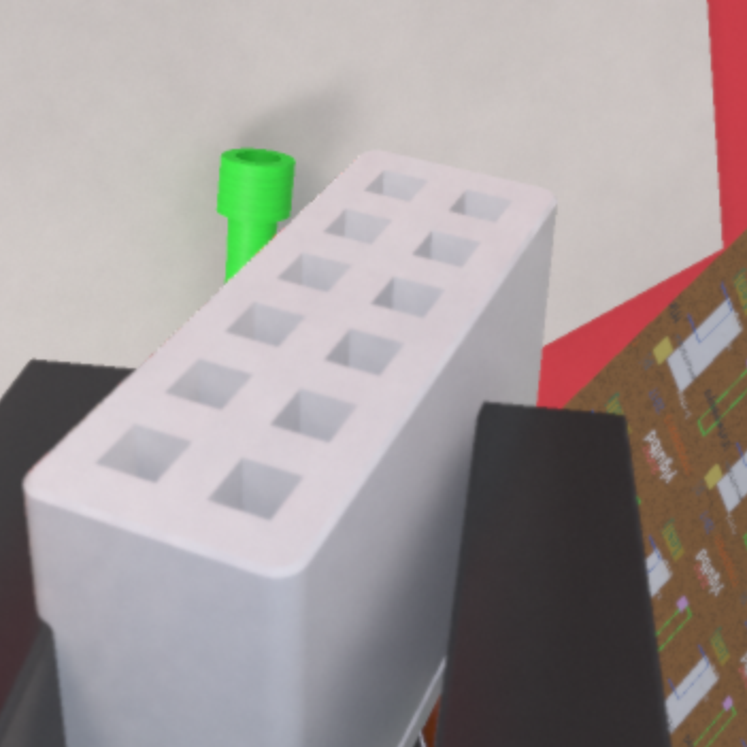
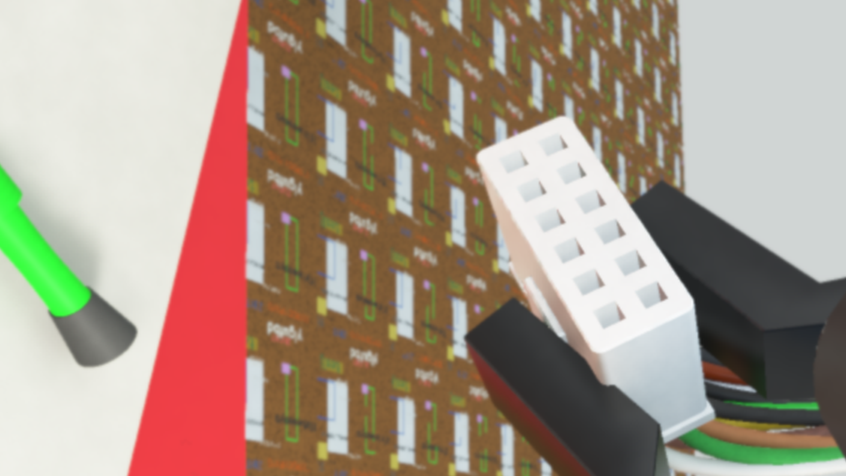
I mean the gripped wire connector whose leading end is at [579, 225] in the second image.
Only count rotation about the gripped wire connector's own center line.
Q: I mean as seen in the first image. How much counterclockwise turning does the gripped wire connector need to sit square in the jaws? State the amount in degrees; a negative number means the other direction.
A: 16

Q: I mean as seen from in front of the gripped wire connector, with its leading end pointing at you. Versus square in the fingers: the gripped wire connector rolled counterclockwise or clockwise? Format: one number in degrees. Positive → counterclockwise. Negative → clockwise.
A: -16

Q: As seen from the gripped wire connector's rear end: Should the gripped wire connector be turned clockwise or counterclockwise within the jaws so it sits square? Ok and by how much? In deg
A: Clockwise, 16 degrees

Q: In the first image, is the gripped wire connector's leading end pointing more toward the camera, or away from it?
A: Toward

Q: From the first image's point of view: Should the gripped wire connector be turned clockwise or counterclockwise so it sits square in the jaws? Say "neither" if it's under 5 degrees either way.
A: Counterclockwise
